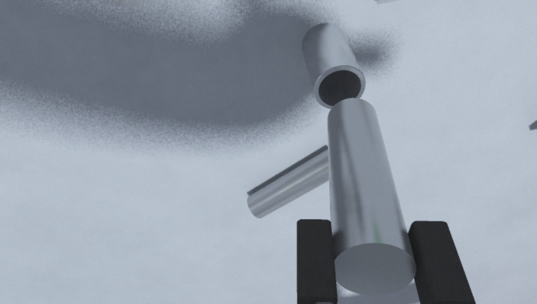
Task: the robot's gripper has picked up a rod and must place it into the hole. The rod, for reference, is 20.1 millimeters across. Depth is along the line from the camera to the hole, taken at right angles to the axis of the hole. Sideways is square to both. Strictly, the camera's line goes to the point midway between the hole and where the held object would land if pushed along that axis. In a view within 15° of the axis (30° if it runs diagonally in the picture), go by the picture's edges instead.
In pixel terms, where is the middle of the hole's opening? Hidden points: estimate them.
(339, 88)

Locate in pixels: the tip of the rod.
(351, 120)

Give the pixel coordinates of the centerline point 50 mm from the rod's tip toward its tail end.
(363, 202)

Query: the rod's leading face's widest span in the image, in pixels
50 px

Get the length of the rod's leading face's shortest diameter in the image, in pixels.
42 px

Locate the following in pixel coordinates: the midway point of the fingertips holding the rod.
(368, 230)

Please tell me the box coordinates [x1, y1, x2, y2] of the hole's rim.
[318, 70, 361, 106]

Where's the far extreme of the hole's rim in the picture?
(345, 104)

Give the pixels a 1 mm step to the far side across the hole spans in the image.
1.7

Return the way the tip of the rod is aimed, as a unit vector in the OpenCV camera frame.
[0.12, -0.57, 0.82]

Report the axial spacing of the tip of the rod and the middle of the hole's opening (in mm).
28.6 mm

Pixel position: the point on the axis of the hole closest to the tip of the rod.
(353, 127)

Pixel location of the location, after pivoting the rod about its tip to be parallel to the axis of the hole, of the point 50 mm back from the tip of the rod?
(388, 219)

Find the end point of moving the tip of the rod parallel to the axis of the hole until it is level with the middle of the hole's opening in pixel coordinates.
(338, 82)

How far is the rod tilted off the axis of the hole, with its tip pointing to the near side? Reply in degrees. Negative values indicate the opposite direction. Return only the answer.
-12

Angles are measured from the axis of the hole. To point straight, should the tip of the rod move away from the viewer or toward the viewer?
toward

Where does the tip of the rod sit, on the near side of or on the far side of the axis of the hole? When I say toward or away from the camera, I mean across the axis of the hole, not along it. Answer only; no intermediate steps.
Near side

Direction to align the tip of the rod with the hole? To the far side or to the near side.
Far side

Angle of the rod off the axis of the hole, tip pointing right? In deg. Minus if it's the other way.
6

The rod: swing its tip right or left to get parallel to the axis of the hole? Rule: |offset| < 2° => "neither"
Left
